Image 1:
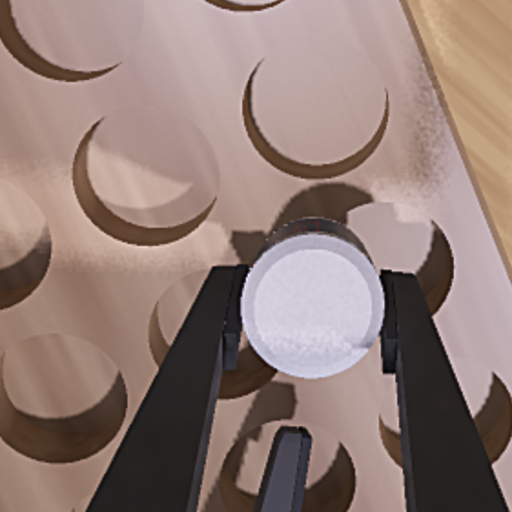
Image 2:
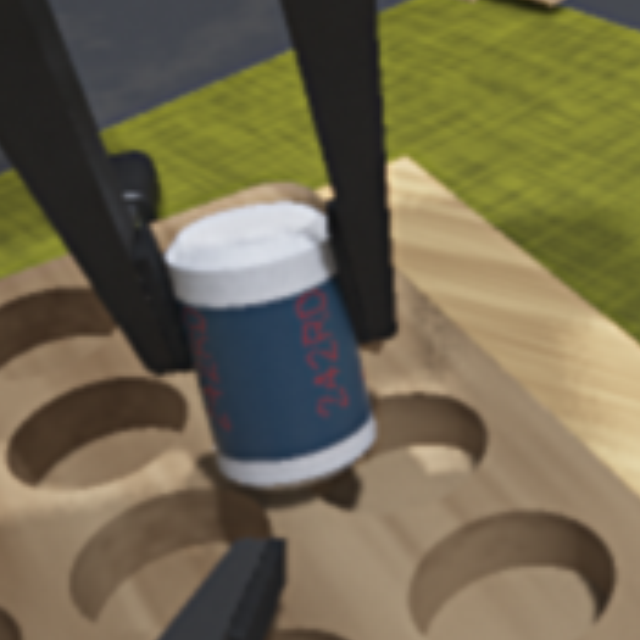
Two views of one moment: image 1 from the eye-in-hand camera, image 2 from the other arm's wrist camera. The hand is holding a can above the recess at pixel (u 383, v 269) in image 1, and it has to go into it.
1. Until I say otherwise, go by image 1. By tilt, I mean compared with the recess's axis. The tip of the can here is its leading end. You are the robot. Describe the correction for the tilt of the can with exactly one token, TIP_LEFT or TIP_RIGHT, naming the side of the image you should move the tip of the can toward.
TIP_RIGHT

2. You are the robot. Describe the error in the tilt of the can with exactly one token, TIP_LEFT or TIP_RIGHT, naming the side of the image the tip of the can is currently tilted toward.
TIP_LEFT

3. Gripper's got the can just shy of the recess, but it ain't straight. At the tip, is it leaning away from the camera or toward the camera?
Away

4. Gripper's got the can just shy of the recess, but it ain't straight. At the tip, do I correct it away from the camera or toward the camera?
Toward

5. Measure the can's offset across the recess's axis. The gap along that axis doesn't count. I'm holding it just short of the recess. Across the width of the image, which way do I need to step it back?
To the right.

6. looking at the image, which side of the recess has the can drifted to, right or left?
left
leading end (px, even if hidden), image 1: (313, 275)
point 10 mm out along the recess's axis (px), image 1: (386, 290)
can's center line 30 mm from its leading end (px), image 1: (313, 303)
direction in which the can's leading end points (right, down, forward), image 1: [-0.07, 0.03, 1.00]
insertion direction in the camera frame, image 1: [-0.05, -0.19, 0.98]
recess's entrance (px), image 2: (396, 449)
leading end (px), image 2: (300, 457)
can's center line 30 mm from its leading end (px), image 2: (255, 256)
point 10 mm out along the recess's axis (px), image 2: (383, 394)
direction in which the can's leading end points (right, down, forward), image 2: [0.10, 0.92, 0.38]
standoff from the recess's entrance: 2.1 mm
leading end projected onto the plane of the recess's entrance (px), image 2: (303, 468)
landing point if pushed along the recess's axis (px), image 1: (313, 271)
